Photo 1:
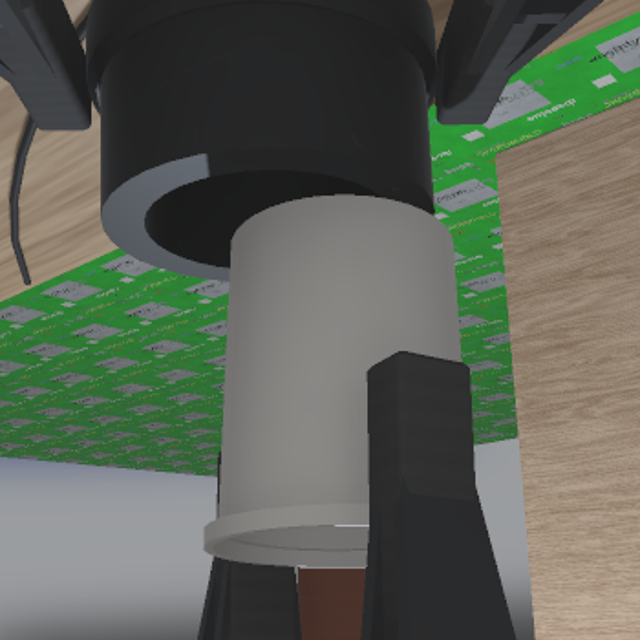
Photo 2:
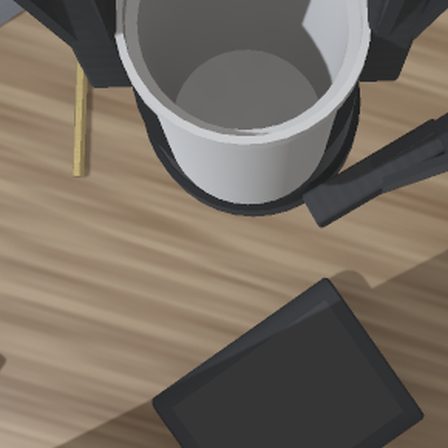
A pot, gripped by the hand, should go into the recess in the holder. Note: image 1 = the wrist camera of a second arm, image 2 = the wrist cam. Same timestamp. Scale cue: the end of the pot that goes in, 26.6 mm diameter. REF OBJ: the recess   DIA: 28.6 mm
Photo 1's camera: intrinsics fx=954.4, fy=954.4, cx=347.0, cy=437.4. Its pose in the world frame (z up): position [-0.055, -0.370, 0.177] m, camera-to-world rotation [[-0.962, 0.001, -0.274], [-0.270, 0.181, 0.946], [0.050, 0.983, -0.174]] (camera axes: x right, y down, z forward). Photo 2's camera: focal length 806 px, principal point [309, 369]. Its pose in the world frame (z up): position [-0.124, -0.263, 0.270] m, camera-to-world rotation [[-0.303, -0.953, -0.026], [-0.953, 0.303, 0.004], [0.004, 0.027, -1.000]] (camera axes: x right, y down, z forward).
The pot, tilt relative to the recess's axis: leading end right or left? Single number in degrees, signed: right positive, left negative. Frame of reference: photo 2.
-4
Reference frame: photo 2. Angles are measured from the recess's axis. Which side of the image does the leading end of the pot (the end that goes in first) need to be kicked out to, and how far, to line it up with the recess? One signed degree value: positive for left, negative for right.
-4°
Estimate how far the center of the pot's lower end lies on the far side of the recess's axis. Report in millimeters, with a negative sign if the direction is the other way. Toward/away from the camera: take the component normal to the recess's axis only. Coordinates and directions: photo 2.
-9
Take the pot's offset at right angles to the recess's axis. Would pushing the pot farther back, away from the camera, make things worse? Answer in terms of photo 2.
No
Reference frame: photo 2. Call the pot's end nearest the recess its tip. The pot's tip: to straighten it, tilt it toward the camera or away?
Away, by 4°.
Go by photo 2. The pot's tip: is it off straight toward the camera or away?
Toward, by 4°.
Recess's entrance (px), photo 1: [270, 226]
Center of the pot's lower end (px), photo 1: [342, 251]
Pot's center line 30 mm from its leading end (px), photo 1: [344, 495]
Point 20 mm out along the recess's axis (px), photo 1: [276, 394]
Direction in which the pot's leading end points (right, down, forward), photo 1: [-0.01, -0.96, 0.26]
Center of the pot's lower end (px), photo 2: [248, 125]
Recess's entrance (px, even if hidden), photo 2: [245, 70]
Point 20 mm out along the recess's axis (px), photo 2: [235, 22]
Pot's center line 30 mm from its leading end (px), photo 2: [244, 41]
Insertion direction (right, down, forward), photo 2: [-0.01, -0.02, 1.00]
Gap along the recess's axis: 2 mm
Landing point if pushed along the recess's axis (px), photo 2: [248, 127]
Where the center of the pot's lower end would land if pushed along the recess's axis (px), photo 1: [341, 238]
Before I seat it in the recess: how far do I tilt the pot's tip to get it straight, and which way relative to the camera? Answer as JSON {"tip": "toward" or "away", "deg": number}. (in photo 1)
{"tip": "toward", "deg": 5}
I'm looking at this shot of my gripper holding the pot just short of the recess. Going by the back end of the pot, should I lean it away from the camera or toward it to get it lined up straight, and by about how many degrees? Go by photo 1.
Away from the camera, 5°
